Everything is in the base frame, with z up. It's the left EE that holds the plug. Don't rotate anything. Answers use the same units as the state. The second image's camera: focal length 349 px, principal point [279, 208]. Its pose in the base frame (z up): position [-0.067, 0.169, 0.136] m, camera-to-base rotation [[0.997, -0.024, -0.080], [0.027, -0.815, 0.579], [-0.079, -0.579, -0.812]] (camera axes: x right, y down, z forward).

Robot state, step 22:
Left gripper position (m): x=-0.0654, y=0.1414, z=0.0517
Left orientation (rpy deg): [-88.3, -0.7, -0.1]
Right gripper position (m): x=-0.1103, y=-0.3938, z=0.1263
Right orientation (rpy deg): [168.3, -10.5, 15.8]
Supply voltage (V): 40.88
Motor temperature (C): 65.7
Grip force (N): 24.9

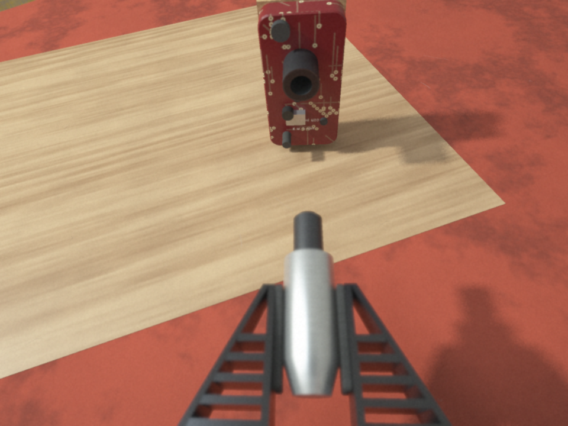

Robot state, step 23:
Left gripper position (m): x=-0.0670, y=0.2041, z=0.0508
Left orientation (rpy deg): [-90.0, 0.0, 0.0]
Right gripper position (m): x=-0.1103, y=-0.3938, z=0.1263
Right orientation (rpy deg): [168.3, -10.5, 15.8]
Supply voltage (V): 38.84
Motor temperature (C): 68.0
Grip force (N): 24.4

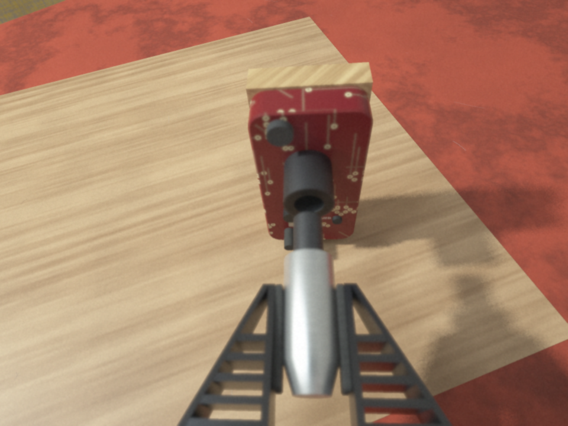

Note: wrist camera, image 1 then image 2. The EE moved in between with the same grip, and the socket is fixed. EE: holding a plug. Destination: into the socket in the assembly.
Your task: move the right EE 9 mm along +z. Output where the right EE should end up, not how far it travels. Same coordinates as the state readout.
x=-0.1103, y=-0.3938, z=0.1353
